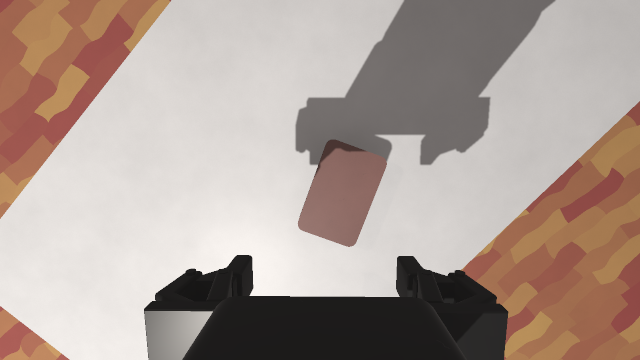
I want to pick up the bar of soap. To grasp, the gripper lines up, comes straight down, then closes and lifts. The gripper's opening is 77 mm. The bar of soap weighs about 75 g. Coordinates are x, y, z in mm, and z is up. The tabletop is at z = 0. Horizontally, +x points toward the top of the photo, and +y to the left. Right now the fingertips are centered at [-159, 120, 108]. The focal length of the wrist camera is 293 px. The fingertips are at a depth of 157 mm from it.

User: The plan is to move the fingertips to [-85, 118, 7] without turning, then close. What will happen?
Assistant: It slips out as the fingers close.

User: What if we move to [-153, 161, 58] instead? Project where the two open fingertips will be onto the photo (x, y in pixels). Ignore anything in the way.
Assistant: [212, 232] and [320, 233]

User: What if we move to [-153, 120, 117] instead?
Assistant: [247, 269] and [401, 270]
